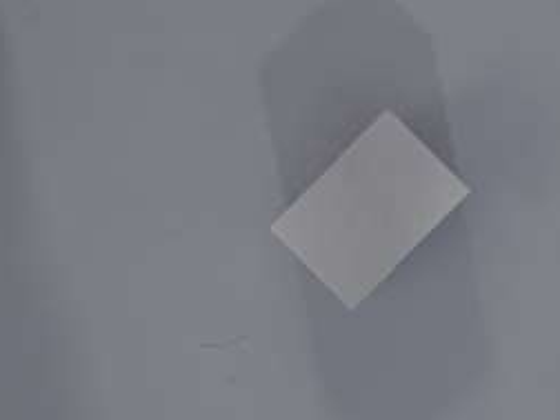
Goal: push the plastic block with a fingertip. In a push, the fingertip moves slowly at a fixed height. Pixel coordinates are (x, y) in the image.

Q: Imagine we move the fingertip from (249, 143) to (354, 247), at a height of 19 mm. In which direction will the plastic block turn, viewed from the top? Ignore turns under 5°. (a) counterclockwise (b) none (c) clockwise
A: a
